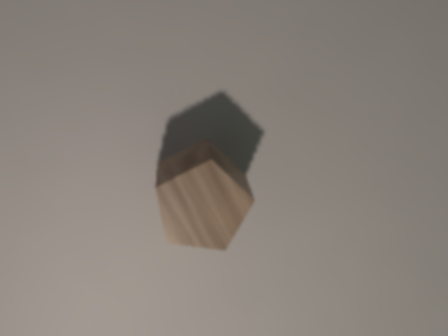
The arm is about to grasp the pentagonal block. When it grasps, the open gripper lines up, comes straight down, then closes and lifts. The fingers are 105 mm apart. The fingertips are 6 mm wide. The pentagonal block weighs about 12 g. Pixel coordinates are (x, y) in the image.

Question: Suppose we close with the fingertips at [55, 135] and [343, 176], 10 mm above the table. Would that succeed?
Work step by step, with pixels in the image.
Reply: Way in: clear.
The fingers overlap it by 16 mm from their tips.
They meet a corner or a slope.
That's too steep for friction to hold.
Answer: No
